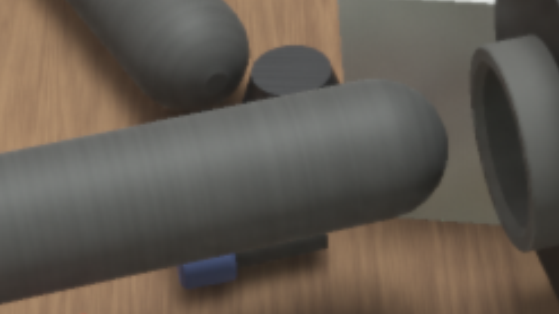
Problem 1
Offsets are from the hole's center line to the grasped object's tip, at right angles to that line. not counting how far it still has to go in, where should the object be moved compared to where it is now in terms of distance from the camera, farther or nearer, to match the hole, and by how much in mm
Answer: nearer, 40.5 mm
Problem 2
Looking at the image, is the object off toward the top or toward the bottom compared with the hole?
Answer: It's off toward the top of the image.
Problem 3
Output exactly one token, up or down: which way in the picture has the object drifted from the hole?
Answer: up
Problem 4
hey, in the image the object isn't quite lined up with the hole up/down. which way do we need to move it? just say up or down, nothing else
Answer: down
